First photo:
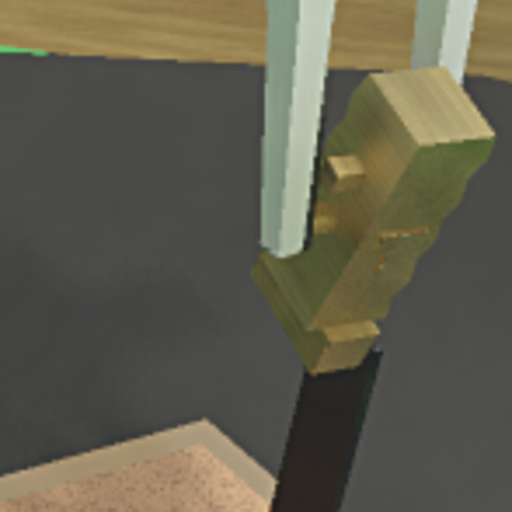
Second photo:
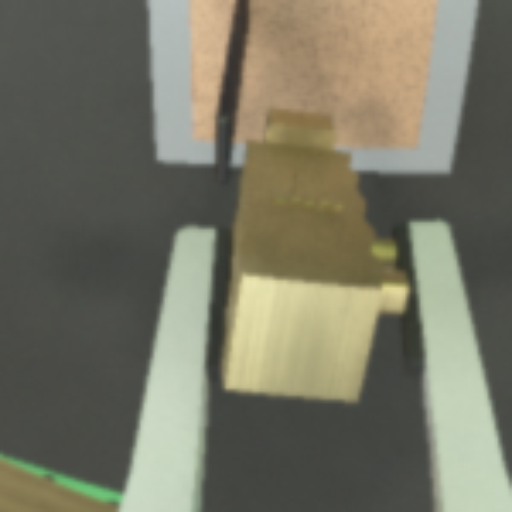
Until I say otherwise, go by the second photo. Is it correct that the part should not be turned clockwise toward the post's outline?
Yes
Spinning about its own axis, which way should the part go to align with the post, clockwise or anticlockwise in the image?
It should go anticlockwise.
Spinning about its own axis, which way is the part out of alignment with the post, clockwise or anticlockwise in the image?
It's out clockwise.
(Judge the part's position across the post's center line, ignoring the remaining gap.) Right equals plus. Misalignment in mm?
11.9 mm
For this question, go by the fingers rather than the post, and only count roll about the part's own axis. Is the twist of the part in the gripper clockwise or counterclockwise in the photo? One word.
clockwise
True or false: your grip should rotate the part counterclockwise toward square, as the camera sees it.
True
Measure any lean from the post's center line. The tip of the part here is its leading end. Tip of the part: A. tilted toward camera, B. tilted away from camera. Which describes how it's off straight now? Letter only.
B
